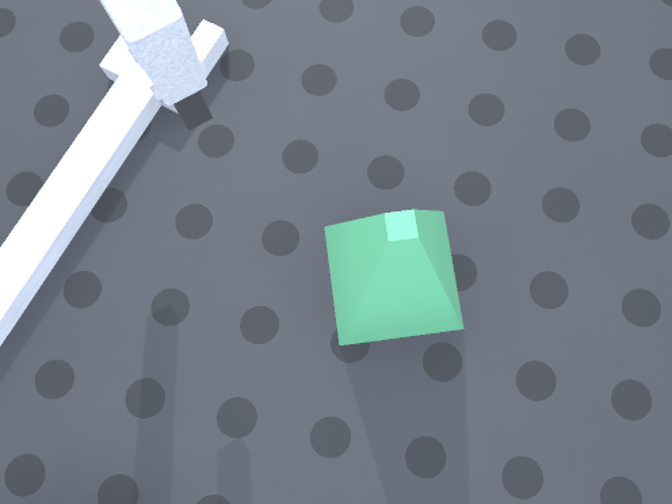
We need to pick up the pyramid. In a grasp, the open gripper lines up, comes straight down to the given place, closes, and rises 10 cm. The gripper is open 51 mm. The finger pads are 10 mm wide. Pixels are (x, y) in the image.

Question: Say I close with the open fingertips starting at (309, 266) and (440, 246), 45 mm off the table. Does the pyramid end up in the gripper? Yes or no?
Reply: Yes
